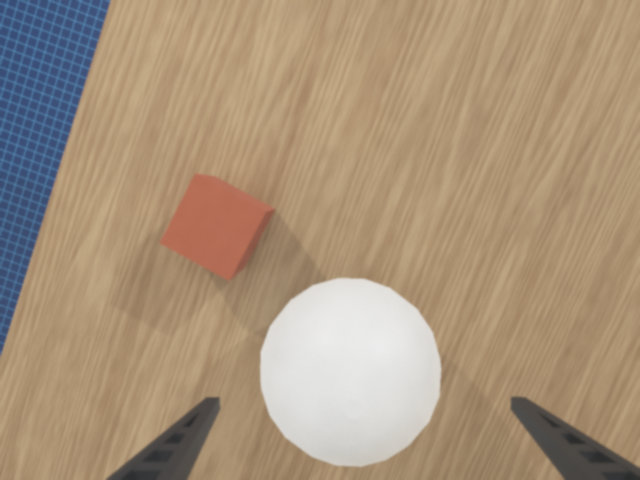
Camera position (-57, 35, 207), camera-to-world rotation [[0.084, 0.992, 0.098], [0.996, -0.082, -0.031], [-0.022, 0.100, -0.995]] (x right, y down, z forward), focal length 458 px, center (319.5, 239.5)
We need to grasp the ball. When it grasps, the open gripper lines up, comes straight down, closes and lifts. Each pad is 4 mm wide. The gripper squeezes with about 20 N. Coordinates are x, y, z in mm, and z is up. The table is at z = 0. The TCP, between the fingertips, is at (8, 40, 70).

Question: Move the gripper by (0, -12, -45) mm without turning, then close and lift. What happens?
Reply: It's held firmly, and lifts cleanly.

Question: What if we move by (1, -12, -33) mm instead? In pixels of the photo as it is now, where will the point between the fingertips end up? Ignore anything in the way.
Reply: (325, 369)

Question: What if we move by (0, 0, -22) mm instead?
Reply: (359, 375)

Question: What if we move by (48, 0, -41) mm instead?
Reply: (365, 469)

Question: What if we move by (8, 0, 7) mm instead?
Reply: (367, 441)
